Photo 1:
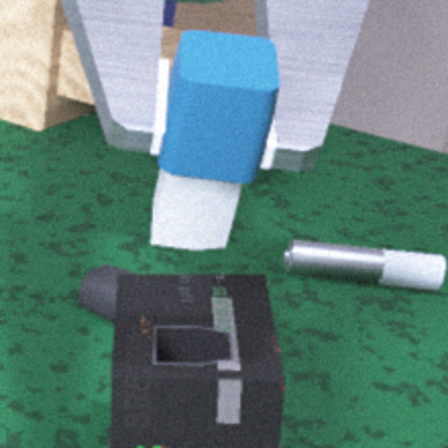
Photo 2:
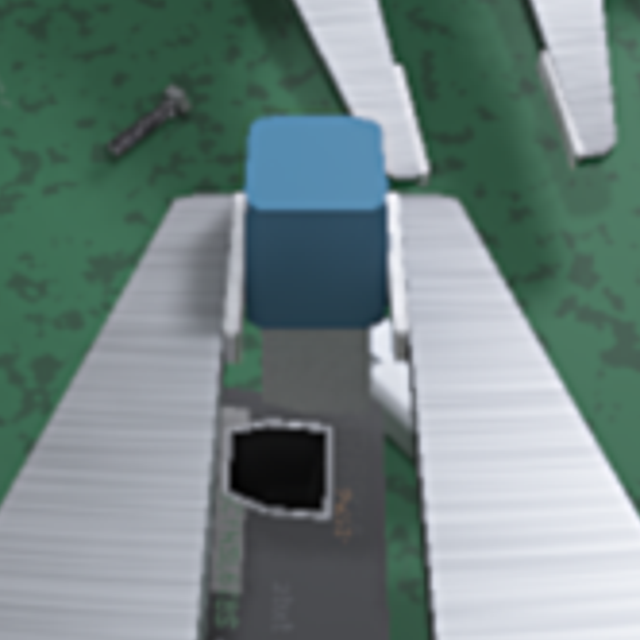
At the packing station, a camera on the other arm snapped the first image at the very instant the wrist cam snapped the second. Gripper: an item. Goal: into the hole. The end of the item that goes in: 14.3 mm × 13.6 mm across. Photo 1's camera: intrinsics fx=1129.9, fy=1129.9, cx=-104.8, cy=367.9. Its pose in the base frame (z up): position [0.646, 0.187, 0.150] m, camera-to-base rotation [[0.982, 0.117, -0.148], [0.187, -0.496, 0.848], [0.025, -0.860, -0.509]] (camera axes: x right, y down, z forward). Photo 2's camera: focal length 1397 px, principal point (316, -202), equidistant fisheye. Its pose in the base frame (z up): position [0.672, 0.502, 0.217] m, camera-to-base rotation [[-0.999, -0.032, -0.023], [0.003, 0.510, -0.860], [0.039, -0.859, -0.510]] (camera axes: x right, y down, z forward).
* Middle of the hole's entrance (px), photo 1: (192, 345)
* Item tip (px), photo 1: (188, 228)
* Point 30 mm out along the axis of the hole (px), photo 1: (198, 204)
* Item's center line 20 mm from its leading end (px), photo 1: (210, 135)
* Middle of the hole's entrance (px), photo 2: (277, 466)
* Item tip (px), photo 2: (316, 377)
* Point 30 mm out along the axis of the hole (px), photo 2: (310, 346)
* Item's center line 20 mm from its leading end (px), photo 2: (316, 259)
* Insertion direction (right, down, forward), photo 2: [-0.16, 0.85, 0.50]
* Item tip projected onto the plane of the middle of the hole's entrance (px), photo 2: (288, 473)
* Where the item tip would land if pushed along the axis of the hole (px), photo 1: (184, 342)
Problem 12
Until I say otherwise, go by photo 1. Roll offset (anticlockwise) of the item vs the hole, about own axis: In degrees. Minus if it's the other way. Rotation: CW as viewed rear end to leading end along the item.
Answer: -1
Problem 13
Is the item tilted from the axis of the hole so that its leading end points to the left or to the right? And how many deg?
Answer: Left, 10 degrees
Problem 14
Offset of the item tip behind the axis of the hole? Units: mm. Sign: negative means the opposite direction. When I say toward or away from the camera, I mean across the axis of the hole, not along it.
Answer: +1
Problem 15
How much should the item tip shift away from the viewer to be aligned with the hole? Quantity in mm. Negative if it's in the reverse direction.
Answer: -1
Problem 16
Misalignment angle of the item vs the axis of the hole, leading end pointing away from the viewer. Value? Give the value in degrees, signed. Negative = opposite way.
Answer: +11
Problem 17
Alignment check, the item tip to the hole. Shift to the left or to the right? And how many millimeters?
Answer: Right, 2 mm
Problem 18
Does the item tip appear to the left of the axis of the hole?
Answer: Yes
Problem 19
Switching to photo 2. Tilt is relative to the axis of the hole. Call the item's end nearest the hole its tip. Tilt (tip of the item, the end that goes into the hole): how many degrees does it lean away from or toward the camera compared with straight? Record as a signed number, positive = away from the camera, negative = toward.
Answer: -9°
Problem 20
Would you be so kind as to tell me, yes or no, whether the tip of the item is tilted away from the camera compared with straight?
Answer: No
